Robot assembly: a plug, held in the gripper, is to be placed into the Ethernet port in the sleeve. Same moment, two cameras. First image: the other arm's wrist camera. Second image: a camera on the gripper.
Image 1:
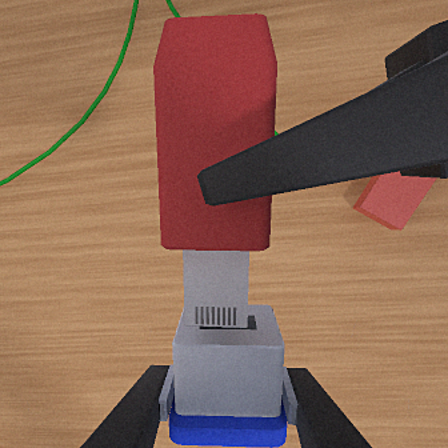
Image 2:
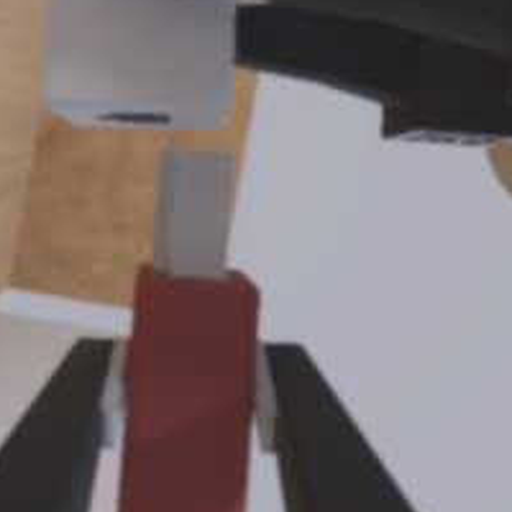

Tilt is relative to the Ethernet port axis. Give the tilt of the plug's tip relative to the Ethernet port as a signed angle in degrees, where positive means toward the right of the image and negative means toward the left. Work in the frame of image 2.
+2.4°
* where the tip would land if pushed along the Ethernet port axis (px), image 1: (217, 338)
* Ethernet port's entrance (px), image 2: (141, 118)
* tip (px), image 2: (203, 153)
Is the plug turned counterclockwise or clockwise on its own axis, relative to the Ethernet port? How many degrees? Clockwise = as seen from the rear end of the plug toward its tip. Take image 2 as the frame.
3.0 deg clockwise
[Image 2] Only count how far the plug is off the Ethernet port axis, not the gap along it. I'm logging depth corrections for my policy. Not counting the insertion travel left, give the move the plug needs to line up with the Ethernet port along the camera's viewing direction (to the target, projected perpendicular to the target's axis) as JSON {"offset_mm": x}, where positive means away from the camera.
{"offset_mm": -2}
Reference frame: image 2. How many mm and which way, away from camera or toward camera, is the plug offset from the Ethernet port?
2 mm away from the camera.
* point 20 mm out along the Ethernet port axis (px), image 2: (135, 281)
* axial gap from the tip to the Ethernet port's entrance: 4 mm
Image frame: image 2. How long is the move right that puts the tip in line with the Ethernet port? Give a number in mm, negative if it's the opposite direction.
-8
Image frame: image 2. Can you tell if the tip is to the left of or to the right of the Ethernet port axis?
right
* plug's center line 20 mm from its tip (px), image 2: (191, 313)
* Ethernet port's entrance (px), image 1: (228, 322)
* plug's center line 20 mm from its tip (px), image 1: (217, 216)
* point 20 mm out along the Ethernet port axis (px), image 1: (228, 231)
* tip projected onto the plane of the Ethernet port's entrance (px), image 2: (204, 122)
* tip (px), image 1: (217, 320)
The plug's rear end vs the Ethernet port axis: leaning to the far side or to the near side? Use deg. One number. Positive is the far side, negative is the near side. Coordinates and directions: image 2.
-0.1
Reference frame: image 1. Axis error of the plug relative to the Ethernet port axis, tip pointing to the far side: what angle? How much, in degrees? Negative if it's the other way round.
-2.4
